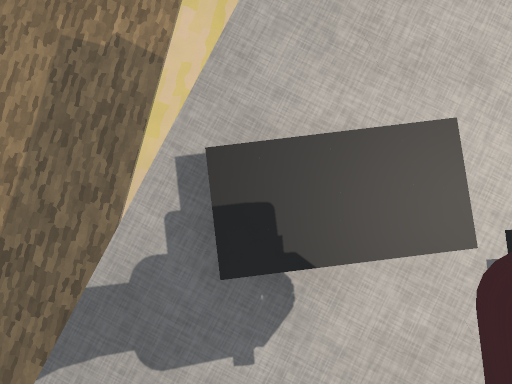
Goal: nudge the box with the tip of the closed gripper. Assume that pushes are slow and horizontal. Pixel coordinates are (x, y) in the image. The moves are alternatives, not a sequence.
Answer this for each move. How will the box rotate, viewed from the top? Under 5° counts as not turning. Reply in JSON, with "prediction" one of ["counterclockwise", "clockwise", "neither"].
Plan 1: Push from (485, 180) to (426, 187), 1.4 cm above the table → {"prediction": "neither"}
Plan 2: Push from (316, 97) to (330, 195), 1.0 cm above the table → {"prediction": "neither"}
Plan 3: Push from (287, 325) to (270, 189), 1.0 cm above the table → {"prediction": "clockwise"}
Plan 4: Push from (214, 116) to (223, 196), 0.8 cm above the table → {"prediction": "counterclockwise"}
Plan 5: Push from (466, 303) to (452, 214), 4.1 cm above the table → {"prediction": "counterclockwise"}
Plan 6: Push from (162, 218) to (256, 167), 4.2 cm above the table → {"prediction": "clockwise"}
